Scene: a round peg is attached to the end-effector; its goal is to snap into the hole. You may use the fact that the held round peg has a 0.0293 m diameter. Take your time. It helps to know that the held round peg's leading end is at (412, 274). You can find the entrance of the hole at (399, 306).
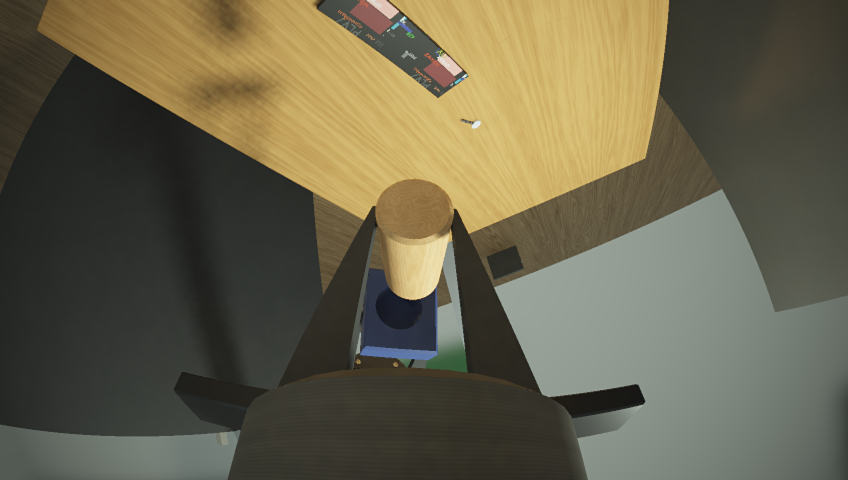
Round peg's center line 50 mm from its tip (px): (413, 231)
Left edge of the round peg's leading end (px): (388, 273)
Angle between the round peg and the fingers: 62°
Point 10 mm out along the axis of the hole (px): (402, 301)
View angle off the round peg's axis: 21°
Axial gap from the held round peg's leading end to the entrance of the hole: 31.8 mm
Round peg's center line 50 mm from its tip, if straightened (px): (440, 228)
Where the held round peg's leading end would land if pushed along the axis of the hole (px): (400, 294)

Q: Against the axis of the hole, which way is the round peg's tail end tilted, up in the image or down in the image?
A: Down

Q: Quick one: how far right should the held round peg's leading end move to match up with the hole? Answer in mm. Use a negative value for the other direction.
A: -0.4

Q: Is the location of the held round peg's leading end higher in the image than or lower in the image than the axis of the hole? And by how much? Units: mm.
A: Higher, 8.1 mm

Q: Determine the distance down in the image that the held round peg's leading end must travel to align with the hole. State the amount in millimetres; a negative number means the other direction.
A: 8.1
